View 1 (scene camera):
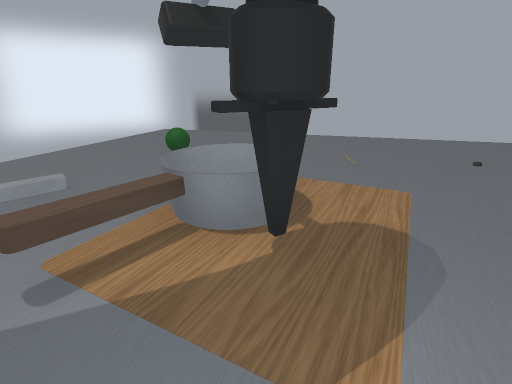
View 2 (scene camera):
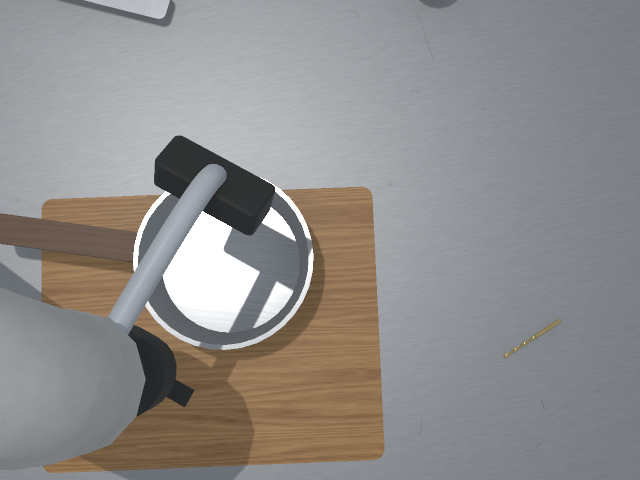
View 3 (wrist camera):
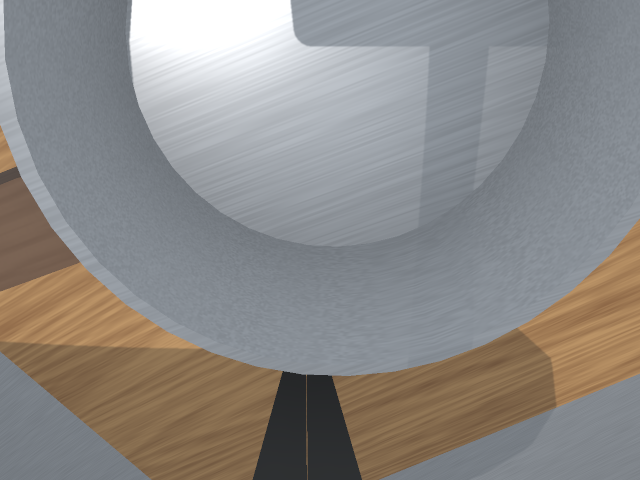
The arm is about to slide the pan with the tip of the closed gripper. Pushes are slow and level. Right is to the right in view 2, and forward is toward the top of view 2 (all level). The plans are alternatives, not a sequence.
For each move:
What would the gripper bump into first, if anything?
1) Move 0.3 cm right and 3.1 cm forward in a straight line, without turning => The pan
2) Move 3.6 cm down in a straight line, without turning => The table
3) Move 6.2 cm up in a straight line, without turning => Nothing
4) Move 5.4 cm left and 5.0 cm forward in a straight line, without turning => Nothing
